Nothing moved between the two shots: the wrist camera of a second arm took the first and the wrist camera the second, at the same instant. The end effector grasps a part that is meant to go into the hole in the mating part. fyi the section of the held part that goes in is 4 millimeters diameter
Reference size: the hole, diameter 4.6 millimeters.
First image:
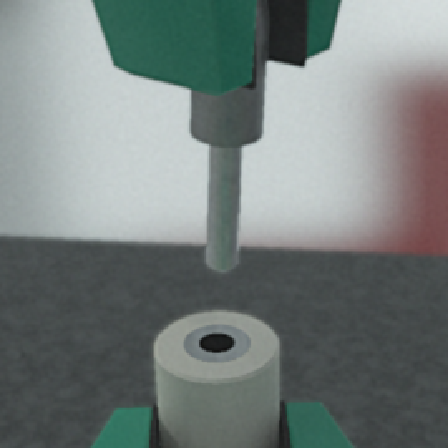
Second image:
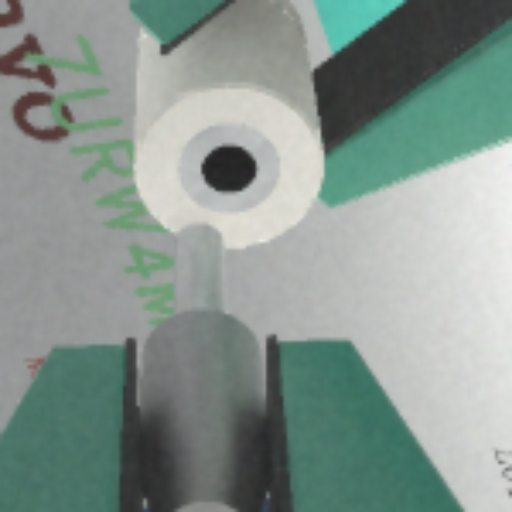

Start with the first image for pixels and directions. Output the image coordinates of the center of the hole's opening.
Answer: (216, 343)

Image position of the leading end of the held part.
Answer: (221, 266)

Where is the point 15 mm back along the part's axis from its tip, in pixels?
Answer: (225, 156)

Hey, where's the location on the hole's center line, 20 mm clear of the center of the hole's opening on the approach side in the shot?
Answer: (212, 200)

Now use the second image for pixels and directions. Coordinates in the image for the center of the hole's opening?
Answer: (229, 168)

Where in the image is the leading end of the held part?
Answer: (198, 241)

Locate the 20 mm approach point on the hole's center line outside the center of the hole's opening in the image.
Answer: (237, 302)

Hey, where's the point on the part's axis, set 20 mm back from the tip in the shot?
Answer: (202, 377)

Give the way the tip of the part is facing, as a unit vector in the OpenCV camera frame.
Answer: [0.01, -0.38, 0.92]

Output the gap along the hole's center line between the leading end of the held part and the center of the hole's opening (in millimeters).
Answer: 10

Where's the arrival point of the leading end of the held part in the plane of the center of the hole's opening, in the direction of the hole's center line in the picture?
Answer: (197, 181)

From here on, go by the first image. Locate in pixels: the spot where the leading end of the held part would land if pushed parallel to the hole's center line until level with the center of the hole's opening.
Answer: (223, 330)

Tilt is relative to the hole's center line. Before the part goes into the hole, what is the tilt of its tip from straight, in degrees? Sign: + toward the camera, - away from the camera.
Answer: -2°

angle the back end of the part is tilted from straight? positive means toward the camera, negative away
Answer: +2°

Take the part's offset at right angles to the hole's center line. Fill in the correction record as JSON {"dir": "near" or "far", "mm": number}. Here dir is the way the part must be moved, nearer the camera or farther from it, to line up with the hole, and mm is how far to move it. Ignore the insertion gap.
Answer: {"dir": "near", "mm": 3}

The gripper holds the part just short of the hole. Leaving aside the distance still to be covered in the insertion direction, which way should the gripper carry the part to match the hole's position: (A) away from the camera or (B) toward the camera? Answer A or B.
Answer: B

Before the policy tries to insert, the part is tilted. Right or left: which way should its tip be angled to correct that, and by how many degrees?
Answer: Right, 3 degrees

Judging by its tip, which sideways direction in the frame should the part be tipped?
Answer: Right
